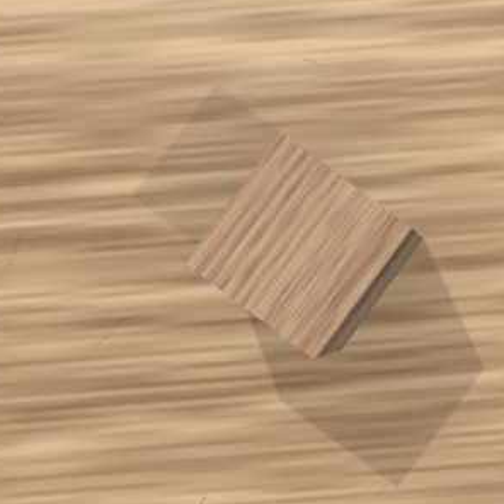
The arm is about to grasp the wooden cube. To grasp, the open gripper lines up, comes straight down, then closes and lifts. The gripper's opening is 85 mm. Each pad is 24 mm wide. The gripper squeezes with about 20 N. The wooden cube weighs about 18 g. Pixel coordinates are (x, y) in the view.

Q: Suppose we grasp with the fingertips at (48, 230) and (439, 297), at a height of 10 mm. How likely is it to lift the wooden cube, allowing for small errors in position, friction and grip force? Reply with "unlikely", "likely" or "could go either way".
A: likely
